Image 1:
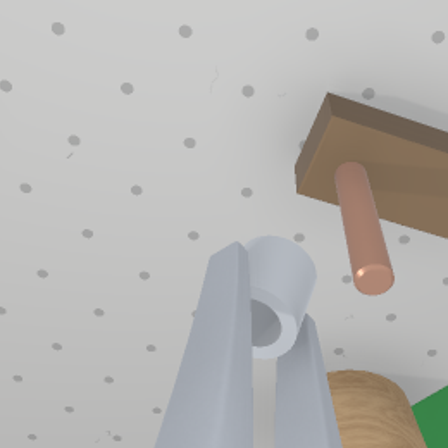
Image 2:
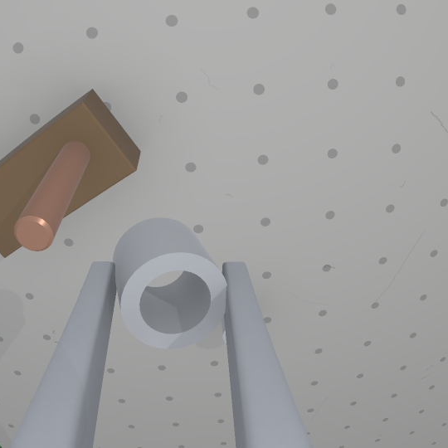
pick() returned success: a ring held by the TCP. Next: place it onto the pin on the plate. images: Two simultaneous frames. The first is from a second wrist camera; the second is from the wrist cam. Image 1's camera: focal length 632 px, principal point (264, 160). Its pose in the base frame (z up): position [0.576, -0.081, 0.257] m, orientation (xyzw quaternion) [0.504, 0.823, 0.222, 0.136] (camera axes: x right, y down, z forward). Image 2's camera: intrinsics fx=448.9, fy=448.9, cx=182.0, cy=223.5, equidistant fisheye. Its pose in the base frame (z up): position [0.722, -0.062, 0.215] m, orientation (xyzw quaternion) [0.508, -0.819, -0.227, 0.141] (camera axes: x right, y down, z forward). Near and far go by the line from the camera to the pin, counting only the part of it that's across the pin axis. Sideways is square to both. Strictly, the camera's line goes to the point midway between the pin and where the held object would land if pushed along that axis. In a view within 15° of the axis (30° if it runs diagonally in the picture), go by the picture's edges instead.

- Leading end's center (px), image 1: (276, 269)
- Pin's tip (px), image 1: (374, 282)
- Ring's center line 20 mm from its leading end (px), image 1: (253, 319)
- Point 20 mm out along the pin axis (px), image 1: (385, 328)
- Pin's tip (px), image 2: (32, 235)
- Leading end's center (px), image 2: (157, 260)
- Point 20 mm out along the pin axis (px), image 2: (12, 275)
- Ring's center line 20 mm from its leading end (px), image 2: (174, 300)
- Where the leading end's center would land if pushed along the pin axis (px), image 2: (162, 207)
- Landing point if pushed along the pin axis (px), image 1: (275, 213)
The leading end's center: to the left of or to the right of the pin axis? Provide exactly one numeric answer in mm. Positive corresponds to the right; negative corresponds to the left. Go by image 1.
-27.2
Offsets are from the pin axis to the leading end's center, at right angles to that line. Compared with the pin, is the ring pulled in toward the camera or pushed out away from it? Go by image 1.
Pulled in
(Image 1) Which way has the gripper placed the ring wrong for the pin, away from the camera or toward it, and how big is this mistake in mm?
Toward the camera, 31.1 mm.
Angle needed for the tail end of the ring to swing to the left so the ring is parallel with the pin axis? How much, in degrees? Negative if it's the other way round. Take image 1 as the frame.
-16
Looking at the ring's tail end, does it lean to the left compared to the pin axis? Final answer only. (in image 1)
Yes
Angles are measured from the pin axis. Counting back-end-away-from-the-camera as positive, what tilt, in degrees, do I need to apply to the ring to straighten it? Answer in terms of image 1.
6 degrees
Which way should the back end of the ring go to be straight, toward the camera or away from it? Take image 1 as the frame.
Away from the camera, by 6°.
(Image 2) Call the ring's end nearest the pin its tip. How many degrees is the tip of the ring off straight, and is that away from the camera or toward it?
15°, away from the camera
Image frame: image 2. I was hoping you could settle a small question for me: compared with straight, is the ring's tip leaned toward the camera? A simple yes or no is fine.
No
